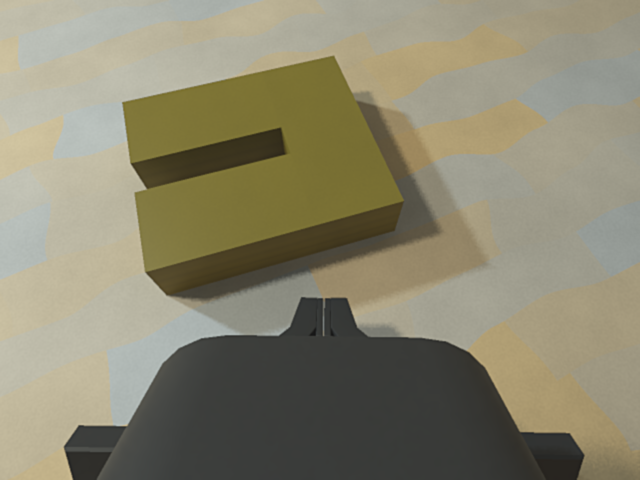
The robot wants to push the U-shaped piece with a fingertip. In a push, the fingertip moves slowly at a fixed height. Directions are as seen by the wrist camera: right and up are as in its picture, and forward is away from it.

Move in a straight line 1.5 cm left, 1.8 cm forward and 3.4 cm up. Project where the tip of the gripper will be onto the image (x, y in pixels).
(279, 204)

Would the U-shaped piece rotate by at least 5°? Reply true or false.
false
